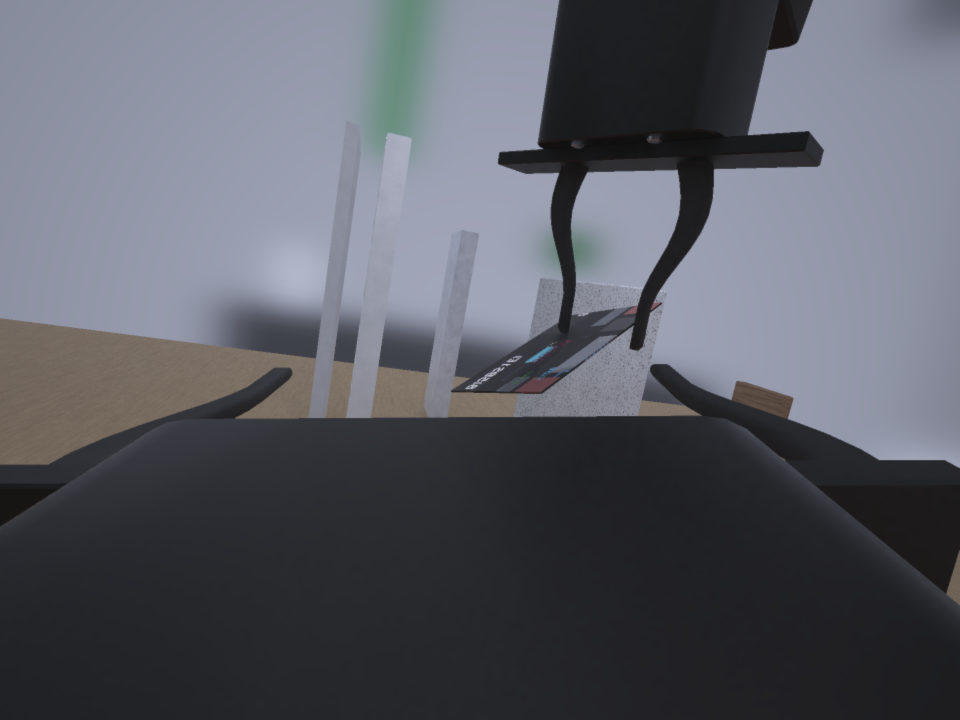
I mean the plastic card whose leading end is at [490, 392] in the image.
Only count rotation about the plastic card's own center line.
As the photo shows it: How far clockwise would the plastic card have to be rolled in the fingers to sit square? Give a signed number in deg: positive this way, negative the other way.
18
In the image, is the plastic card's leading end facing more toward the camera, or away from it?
Toward
